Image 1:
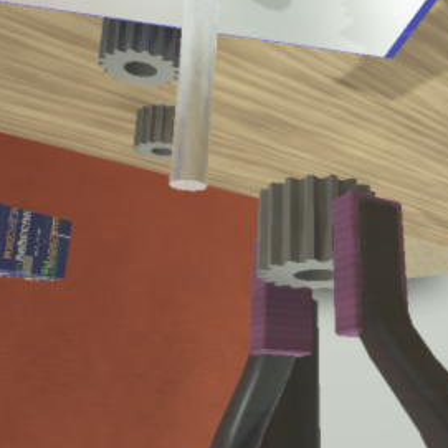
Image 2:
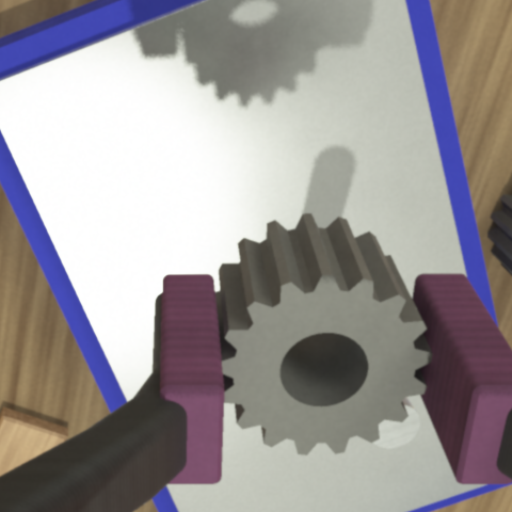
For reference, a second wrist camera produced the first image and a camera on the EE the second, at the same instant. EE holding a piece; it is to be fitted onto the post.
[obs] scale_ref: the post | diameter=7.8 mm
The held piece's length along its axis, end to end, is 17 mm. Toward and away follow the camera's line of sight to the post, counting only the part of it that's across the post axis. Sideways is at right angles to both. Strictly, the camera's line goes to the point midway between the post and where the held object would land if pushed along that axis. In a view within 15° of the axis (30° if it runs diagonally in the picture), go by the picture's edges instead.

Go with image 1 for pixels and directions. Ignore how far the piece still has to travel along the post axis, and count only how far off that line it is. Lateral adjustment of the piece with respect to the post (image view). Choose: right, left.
Left
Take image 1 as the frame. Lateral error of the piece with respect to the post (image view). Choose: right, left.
Right
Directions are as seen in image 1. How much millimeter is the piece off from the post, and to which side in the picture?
27.0 mm to the right
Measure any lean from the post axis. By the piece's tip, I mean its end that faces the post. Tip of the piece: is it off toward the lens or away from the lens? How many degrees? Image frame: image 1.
Away from the lens, 6°
